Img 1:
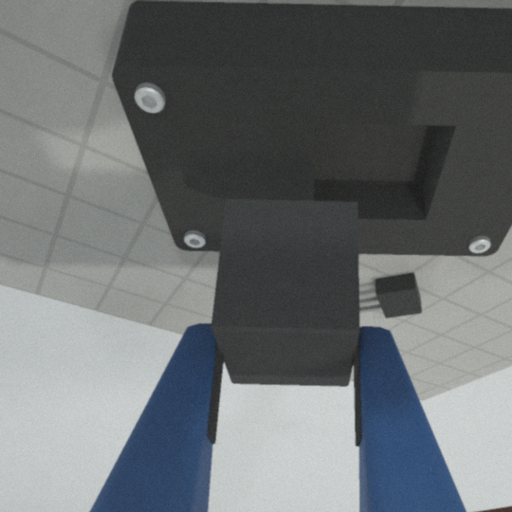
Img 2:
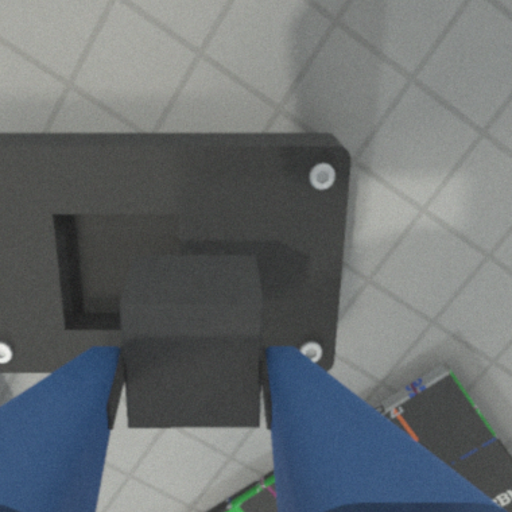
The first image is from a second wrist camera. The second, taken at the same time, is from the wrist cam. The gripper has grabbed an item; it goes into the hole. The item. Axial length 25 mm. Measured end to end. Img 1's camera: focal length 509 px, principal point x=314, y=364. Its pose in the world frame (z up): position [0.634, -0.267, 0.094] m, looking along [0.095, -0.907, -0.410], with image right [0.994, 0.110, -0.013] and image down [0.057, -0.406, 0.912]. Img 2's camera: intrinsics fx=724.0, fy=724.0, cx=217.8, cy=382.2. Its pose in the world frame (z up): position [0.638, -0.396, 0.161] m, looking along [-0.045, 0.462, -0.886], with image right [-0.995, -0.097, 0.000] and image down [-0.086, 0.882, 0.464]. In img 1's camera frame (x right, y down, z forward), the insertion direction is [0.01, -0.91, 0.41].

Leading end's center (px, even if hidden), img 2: x=195, y=310
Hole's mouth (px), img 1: x=376, y=177
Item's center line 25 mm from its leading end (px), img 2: x=192, y=370
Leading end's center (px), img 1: x=293, y=239
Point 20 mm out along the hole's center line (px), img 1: x=380, y=259
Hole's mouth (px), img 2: x=119, y=274
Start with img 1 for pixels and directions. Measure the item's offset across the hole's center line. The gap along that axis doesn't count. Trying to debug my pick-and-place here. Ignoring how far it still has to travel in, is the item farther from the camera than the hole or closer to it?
Closer
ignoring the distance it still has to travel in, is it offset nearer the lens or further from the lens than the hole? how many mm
nearer the lens, 2 mm
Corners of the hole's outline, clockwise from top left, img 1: x=315, y=123, x=456, y=125, x=426, y=220, x=313, y=217
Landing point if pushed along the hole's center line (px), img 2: x=198, y=280
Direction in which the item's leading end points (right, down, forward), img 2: [-0.01, -0.46, 0.89]
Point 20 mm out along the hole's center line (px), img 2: x=106, y=310
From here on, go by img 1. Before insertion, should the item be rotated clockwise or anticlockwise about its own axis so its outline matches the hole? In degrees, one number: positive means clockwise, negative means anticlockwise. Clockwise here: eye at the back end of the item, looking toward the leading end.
0
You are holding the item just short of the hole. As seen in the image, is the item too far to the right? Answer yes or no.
No
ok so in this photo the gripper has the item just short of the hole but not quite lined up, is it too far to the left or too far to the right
too far to the left
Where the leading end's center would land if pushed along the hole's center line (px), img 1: x=296, y=170
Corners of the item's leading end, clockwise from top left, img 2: x=137, y=257, x=252, y=257, x=250, y=360, x=143, y=360
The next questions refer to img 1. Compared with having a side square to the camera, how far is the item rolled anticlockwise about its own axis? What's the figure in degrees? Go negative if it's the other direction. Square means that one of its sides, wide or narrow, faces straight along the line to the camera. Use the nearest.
3
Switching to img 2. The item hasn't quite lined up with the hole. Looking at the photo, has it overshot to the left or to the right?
It has overshot to the right.
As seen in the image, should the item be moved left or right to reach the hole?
Left
